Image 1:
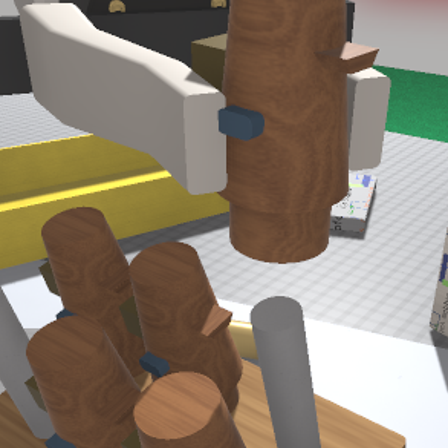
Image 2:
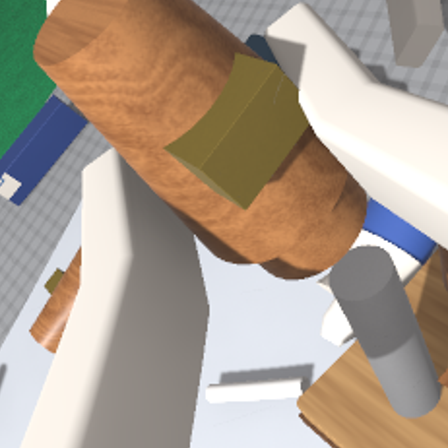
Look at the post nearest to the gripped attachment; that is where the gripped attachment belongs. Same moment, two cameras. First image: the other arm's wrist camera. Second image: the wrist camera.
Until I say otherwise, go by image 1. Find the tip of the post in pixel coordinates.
(276, 313)
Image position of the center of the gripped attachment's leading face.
(279, 239)
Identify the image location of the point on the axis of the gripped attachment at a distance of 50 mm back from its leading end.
(286, 36)
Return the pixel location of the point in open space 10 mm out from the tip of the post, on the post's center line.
(271, 286)
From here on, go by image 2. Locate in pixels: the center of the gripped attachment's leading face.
(310, 221)
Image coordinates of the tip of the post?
(360, 272)
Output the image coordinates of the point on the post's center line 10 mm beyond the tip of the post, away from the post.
(348, 246)
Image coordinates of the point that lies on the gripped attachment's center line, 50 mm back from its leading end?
(156, 75)
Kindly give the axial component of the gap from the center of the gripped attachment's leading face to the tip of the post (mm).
23.4 mm
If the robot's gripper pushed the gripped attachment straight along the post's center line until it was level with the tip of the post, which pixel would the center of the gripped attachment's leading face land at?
(342, 284)
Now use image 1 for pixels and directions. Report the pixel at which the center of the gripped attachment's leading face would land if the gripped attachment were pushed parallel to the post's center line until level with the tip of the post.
(289, 305)
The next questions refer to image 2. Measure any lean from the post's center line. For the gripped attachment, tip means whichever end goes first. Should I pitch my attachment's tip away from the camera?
No.
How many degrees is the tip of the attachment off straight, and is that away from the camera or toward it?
3.0°, away from the camera
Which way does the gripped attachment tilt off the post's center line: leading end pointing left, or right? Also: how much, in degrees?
right, 12.0 degrees
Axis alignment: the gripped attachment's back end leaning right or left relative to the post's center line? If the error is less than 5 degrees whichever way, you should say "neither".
left
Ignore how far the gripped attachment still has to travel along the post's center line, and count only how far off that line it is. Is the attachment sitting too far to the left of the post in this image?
Yes
